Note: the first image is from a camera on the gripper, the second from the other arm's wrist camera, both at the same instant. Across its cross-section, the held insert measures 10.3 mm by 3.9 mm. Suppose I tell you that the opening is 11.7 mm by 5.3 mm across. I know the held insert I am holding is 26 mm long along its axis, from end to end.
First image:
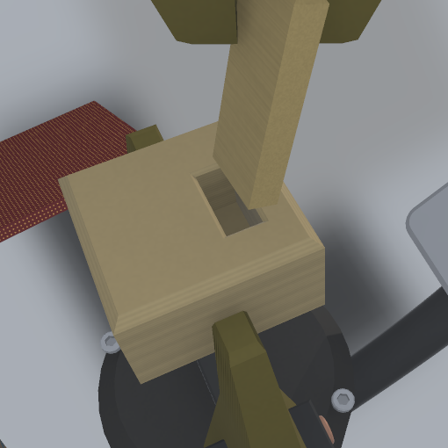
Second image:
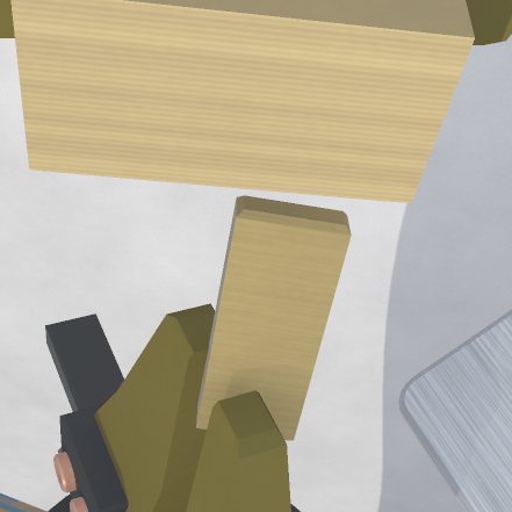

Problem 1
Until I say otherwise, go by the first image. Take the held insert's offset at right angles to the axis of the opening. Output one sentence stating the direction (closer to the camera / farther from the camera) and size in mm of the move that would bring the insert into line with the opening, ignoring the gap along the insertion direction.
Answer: Move it 5.3 mm farther from the camera.
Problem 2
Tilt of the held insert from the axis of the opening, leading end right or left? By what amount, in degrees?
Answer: Left, 16°
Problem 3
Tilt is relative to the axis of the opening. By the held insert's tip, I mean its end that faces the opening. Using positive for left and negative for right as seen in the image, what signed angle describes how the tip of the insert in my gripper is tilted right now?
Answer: 16°
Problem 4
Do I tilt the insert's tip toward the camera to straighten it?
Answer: No.
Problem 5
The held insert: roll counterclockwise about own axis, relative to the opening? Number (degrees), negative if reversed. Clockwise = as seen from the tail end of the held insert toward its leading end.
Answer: +3
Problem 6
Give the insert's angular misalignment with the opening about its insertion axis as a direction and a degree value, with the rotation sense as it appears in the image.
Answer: anticlockwise 3 deg
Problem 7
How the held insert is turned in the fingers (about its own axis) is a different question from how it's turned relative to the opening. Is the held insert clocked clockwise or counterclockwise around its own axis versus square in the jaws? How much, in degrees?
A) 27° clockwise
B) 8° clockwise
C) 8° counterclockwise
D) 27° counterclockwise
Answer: D
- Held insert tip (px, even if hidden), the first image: (243, 183)
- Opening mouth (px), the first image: (227, 196)
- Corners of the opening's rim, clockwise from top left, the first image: (194, 174), (229, 161), (262, 219), (225, 233)
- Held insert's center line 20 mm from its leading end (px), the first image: (275, 30)
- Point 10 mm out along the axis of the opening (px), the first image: (217, 144)
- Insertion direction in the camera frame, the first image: [0.06, 0.56, 0.83]
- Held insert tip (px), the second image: (294, 210)
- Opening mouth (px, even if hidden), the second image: (241, 128)
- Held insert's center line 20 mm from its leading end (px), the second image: (254, 383)
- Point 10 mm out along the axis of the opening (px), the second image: (228, 214)
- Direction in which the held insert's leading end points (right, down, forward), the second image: [0.17, -0.79, -0.59]
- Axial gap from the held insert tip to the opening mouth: 7.9 mm
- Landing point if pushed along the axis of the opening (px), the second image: (310, 141)
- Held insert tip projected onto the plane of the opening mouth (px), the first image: (249, 223)
